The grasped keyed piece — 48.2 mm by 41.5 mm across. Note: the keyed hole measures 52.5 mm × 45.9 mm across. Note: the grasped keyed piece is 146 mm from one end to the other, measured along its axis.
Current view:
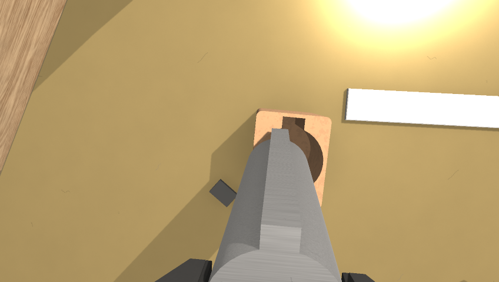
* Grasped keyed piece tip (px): (277, 168)
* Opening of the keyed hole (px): (289, 160)
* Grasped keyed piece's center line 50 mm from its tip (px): (276, 194)

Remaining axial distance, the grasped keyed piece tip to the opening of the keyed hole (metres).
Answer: Unclear when looking along the axis: roughly 0.0000 to 0.0100 m. A side view would help.
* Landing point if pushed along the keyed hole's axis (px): (277, 167)

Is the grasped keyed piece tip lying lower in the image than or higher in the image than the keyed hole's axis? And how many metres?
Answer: Lower, 0.0050 m

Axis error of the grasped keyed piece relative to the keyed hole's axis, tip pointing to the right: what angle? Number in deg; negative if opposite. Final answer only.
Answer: +3

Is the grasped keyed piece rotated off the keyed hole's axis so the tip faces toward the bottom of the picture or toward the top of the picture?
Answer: Up

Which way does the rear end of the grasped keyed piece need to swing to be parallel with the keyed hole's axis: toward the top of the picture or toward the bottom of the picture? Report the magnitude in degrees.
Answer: Up, 5°

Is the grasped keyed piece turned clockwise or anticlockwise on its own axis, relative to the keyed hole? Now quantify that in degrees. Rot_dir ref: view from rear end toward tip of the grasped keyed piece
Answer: Anticlockwise, 2°

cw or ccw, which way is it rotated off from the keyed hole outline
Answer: ccw
